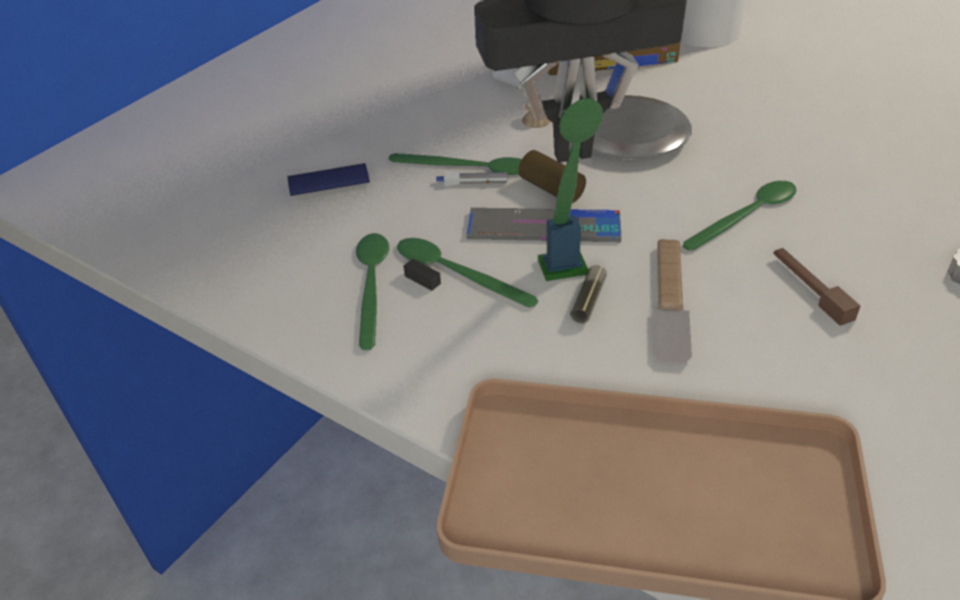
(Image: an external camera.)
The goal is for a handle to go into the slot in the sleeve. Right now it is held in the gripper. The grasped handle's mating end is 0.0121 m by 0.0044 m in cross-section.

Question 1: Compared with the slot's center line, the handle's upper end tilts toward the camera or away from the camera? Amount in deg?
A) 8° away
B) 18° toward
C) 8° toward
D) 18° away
B
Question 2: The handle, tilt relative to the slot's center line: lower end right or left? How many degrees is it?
left, 6°
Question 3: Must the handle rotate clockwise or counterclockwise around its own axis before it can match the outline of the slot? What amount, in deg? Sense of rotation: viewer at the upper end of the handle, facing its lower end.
counterclockwise, 3°
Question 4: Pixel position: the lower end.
(560, 222)
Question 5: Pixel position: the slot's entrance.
(563, 223)
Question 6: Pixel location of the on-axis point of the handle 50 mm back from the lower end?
(568, 182)
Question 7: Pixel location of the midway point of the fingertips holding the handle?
(572, 155)
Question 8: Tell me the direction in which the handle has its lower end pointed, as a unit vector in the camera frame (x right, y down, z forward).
[-0.04, 0.49, 0.87]
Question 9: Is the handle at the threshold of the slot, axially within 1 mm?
yes
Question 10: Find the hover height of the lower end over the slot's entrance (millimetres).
0.7 mm
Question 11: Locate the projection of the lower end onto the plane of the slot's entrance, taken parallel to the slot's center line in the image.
(560, 223)
